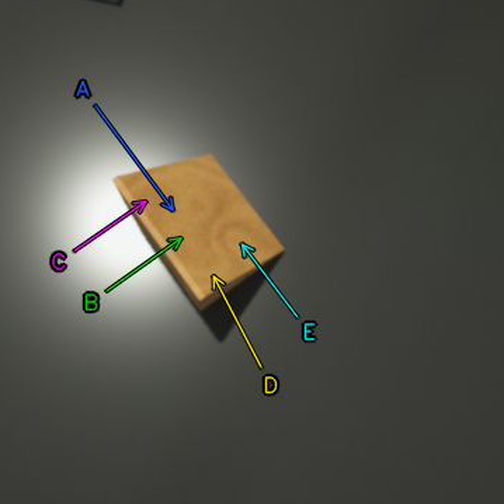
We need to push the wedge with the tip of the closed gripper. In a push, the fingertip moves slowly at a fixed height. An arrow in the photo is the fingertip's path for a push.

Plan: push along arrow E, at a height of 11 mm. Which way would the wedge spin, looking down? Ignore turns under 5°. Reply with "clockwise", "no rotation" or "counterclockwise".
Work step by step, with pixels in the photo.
The push goes from [297, 317] to [242, 244].
In the photo, it goes mostly up.
The center of mass is at [193, 231].
The push's line passes right of the center of mass.
Pushing up, right of the center of mass, turns it counterclockwise.
Answer: counterclockwise
